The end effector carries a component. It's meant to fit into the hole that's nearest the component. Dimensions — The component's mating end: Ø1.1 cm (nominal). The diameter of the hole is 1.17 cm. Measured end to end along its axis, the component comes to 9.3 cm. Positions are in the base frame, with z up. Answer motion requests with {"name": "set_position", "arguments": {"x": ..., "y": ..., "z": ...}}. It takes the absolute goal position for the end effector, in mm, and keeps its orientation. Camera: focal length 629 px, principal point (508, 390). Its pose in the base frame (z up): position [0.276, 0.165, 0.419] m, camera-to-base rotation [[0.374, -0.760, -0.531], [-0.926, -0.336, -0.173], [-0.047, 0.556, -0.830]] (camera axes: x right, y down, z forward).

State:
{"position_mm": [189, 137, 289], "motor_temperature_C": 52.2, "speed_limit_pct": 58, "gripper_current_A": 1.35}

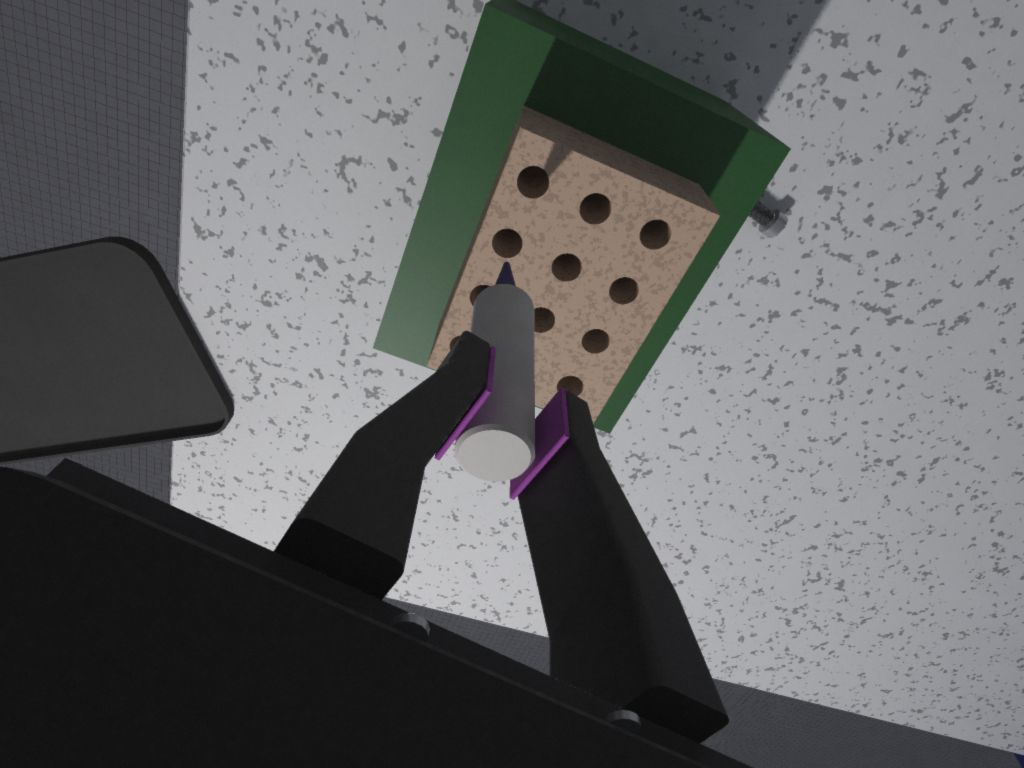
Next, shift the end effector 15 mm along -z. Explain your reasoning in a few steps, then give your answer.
Now at [189, 137, 289]
Move by [0, 0, -15]
x: 189 + 0 = 189
y: 137 + 0 = 137
z: 289 - 15 = 274
Answer: {"name": "set_position", "arguments": {"x": 189, "y": 137, "z": 274}}

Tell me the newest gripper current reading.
1.35 A

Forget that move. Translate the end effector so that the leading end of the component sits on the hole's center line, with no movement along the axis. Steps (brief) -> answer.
Now at [189, 137, 289]
Move by [-2, 0, 0]
x: 189 - 2 = 187
y: 137 + 0 = 137
z: 289 + 0 = 289
Answer: {"name": "set_position", "arguments": {"x": 187, "y": 137, "z": 289}}
